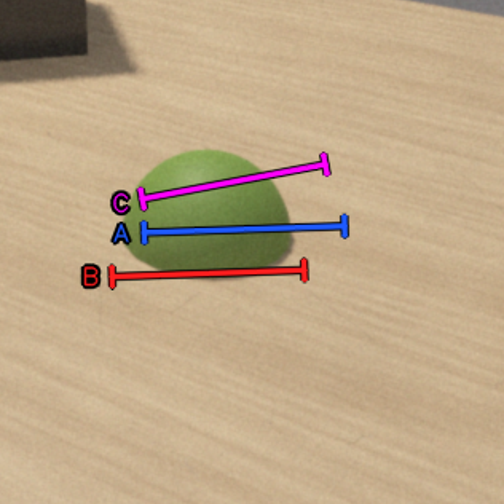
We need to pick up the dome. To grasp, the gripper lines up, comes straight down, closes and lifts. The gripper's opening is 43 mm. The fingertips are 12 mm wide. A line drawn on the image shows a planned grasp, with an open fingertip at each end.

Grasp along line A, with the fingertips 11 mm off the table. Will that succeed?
No
